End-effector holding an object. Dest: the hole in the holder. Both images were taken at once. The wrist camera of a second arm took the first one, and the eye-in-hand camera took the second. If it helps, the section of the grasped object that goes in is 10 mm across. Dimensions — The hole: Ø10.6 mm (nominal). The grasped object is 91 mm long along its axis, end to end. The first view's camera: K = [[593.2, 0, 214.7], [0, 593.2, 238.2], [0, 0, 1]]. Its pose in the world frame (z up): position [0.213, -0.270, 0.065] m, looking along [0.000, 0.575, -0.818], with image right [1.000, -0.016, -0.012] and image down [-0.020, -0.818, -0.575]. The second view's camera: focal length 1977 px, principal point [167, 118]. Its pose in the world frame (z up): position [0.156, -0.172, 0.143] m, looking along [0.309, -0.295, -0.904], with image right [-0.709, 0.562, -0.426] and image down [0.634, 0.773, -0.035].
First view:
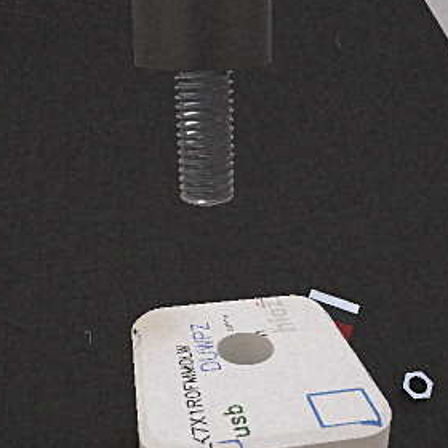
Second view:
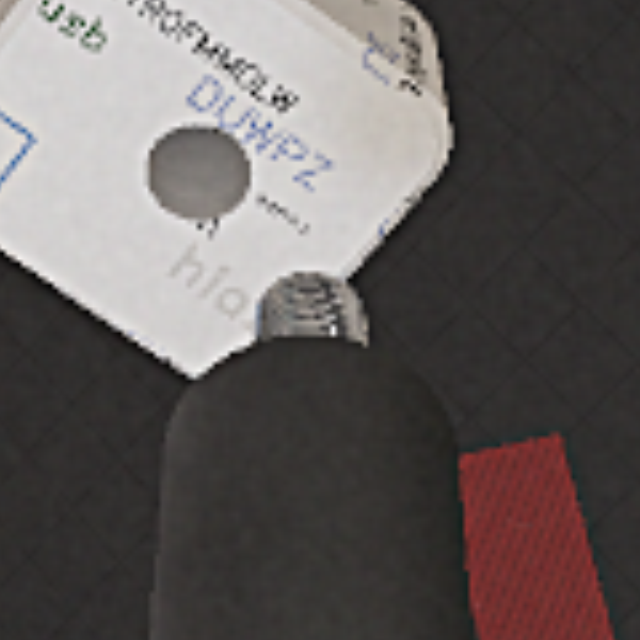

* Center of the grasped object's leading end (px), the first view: [207, 196]
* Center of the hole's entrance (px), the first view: [245, 348]
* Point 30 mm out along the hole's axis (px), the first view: [245, 193]
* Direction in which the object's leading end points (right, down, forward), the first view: [0.02, 0.92, 0.39]
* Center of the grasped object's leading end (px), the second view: [309, 319]
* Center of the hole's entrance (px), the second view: [198, 173]
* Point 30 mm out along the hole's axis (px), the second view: [180, 314]
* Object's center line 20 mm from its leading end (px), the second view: [310, 439]
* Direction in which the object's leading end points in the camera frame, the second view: [0.06, -0.37, 0.93]
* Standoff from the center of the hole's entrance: 26 mm
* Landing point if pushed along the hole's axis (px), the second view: [309, 195]
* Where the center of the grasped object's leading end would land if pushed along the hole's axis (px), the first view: [210, 322]
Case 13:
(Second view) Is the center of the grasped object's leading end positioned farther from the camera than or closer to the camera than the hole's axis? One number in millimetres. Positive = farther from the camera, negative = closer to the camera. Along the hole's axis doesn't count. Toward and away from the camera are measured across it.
+2
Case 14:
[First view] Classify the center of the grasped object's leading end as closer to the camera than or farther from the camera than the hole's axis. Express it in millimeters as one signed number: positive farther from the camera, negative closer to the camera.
+9
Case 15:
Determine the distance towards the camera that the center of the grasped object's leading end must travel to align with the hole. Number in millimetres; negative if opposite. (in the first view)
+9
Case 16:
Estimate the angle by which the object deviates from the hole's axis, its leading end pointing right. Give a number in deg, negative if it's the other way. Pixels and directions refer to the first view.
+0.2
